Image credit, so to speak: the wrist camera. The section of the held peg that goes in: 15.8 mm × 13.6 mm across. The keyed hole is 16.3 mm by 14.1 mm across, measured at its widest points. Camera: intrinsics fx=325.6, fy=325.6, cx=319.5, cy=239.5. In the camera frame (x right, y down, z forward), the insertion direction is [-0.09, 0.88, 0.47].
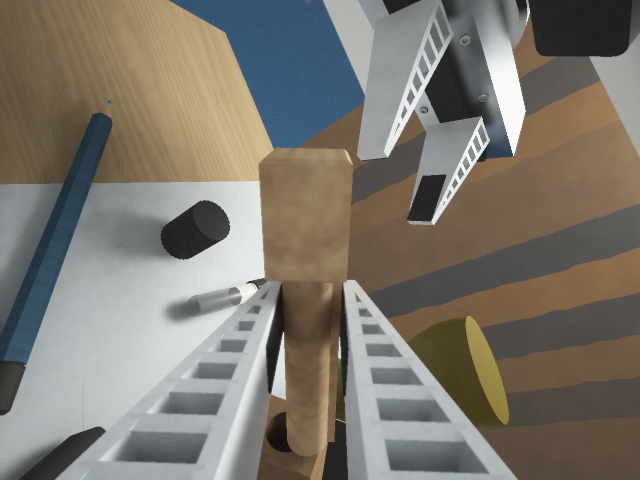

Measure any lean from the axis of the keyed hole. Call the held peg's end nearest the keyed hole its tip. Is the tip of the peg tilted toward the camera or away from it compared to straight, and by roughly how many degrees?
Toward the camera, 5.6°
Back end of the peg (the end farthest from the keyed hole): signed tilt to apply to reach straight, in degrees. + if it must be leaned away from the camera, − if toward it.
-5.6°
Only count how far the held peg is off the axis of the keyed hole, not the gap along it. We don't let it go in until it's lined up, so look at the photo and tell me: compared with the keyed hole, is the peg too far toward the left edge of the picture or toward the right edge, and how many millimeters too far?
Toward the right edge, 7.1 mm
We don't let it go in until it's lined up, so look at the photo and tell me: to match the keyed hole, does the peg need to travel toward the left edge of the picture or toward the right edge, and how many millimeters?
Toward the left edge, 7.1 mm
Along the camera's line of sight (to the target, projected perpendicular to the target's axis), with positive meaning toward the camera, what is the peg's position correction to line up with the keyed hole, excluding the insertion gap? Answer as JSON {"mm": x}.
{"mm": -2.1}
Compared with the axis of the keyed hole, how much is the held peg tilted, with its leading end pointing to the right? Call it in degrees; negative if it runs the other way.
4.0
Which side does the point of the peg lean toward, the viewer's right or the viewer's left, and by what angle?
The viewer's right, 4.0°
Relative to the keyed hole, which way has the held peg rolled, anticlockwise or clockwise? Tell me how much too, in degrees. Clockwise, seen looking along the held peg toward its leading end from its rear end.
anticlockwise, 17.9°
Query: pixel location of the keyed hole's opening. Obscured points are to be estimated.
(286, 430)
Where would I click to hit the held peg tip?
(307, 437)
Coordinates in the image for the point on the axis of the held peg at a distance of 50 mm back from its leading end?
(307, 312)
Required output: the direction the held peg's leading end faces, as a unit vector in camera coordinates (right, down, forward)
[-0.02, 0.92, 0.38]
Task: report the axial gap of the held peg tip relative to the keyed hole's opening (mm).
0.9 mm
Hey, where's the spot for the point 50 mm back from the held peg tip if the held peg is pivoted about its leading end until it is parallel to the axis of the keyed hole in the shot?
(320, 324)
